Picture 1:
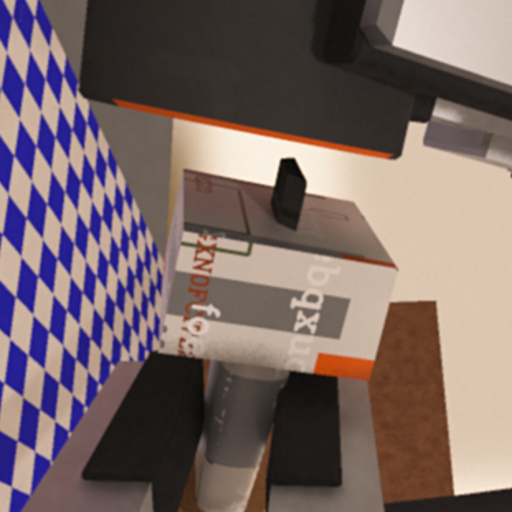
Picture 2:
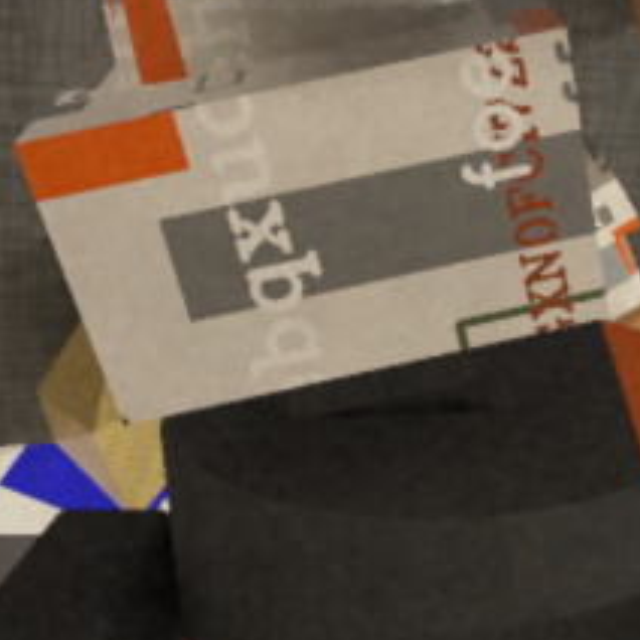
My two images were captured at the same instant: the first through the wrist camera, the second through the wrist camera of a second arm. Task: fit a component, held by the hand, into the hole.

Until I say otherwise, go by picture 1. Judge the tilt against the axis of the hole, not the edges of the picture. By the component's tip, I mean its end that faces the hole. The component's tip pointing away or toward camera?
toward

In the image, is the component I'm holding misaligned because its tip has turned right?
Yes

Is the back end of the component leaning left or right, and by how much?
Left, 2°

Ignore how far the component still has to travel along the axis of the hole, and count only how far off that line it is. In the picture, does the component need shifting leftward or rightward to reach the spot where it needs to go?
It needs shifting leftward.

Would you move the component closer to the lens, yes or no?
Yes

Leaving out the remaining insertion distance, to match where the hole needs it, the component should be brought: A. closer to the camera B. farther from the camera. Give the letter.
A

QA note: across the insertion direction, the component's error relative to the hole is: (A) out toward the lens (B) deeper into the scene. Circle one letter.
B
